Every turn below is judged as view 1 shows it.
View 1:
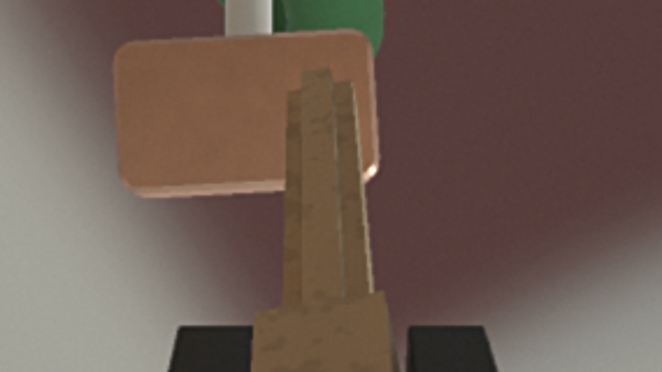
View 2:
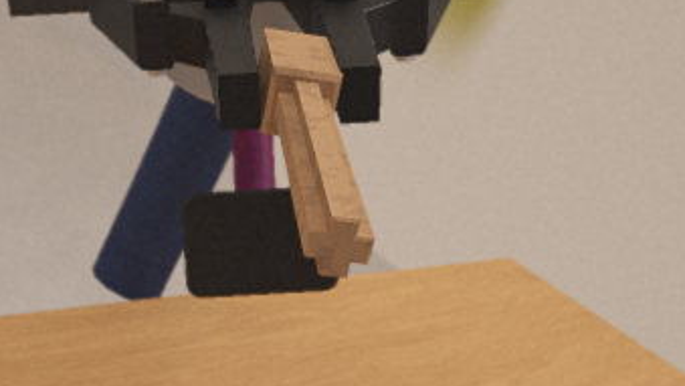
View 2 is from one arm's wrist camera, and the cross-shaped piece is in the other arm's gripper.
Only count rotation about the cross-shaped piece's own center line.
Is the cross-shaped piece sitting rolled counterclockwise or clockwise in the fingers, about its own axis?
Counterclockwise
